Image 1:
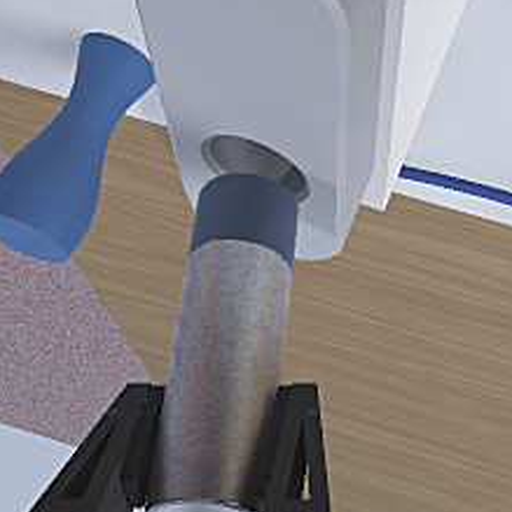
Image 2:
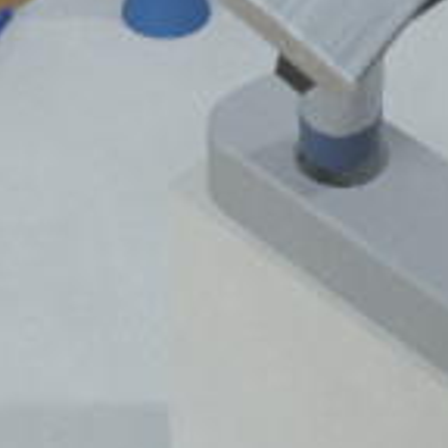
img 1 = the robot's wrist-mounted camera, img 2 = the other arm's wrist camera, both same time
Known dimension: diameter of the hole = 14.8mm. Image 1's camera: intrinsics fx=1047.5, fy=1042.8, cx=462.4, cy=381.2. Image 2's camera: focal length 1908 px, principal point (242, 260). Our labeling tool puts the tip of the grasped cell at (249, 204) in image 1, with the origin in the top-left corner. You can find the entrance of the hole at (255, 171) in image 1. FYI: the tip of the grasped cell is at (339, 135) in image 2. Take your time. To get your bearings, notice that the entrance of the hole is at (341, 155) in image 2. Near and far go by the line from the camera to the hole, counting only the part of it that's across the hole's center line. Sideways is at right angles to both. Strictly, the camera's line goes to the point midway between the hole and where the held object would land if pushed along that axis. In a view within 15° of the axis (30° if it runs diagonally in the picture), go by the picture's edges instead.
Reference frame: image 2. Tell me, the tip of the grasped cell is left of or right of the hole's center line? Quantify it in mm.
Left, 0.5 mm

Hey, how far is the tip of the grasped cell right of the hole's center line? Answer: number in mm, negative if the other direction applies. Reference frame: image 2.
-0.5

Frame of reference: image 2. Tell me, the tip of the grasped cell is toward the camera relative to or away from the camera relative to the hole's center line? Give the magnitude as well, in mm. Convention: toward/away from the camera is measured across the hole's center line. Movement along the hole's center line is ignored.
Toward, 1.4 mm

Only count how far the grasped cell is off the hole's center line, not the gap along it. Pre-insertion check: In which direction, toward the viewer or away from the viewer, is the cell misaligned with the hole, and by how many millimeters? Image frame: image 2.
Toward the viewer, 1.4 mm

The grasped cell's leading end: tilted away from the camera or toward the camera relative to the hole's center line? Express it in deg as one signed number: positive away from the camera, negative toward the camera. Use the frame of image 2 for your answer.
+20

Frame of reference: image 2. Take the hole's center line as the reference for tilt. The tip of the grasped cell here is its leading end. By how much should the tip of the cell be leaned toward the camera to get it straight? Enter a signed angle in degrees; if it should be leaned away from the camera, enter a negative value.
20°
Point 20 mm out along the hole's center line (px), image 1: (202, 287)
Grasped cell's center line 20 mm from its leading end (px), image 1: (233, 318)
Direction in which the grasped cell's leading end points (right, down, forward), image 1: [0.00, -0.86, 0.52]
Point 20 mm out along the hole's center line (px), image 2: (347, 65)
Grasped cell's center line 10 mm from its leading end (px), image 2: (340, 105)
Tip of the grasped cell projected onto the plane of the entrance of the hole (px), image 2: (338, 160)
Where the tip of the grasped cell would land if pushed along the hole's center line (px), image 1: (263, 172)

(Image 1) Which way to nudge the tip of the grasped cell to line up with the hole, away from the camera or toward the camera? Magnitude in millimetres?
Away, 0.9 mm
